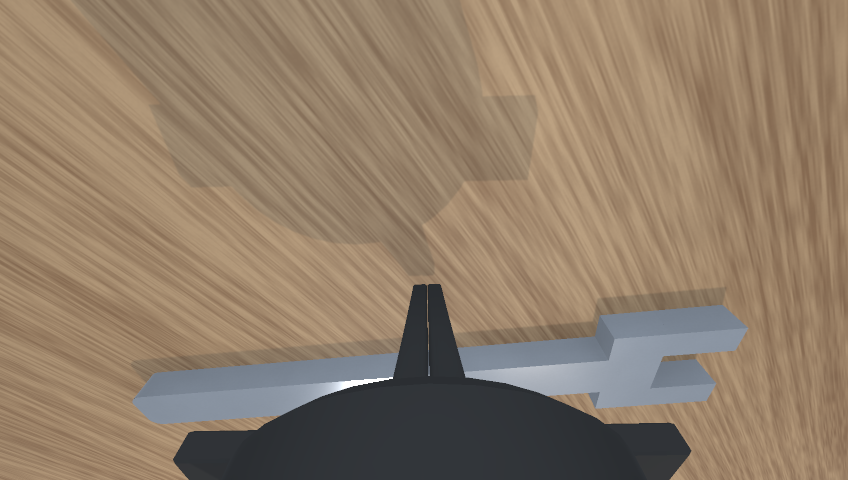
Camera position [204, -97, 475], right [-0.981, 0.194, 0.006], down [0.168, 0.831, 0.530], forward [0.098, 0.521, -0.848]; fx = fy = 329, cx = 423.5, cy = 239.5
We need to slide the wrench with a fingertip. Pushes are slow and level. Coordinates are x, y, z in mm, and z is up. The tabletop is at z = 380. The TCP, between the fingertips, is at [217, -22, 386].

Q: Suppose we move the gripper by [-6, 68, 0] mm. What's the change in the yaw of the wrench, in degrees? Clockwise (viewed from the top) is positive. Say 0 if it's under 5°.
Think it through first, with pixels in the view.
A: The push goes from [427, 290] to [467, 400].
In the view, it goes mostly down.
The center of mass is at [444, 376].
The push's line passes right of the center of mass.
Pushing down, right of the center of mass, turns it clockwise.
Answer: 9

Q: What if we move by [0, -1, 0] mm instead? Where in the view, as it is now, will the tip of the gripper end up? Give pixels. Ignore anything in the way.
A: [426, 288]
